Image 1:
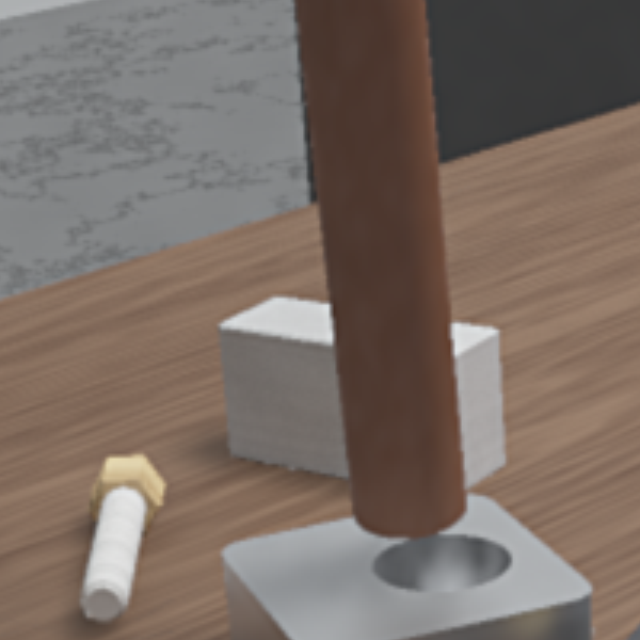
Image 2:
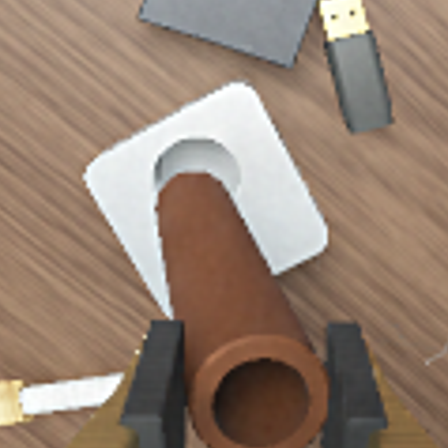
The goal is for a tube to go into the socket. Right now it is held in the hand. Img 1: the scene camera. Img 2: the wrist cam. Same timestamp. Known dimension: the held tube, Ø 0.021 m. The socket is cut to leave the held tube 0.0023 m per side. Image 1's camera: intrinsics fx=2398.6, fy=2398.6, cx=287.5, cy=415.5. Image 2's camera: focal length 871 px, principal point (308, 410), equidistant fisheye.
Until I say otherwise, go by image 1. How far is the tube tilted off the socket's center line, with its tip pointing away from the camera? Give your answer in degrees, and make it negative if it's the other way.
8.6
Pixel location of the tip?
(409, 508)
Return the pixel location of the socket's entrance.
(442, 562)
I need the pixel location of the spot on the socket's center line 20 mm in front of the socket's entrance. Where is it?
(435, 461)
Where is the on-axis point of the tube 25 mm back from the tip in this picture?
(398, 388)
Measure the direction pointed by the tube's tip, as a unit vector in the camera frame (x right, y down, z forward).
[0.11, 0.87, 0.48]
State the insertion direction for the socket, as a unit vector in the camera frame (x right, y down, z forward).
[0.08, 0.93, 0.35]
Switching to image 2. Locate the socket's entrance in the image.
(196, 181)
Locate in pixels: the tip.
(193, 208)
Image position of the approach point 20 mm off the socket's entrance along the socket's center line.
(191, 196)
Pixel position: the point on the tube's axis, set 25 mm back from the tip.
(201, 231)
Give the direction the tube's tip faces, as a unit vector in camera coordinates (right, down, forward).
[-0.20, -0.44, 0.87]
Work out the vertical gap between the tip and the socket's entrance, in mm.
10.7
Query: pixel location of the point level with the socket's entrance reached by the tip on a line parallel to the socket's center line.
(196, 199)
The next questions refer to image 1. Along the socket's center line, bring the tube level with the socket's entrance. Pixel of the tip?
(413, 562)
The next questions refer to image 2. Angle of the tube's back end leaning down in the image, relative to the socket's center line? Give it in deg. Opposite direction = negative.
0.5
